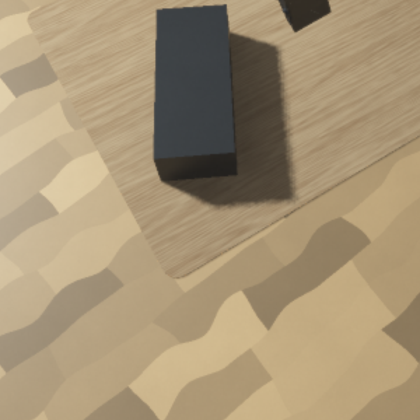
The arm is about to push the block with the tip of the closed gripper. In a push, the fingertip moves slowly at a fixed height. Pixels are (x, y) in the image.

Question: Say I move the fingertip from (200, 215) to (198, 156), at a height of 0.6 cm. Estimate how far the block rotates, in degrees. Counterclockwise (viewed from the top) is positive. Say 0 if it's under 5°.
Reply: 0
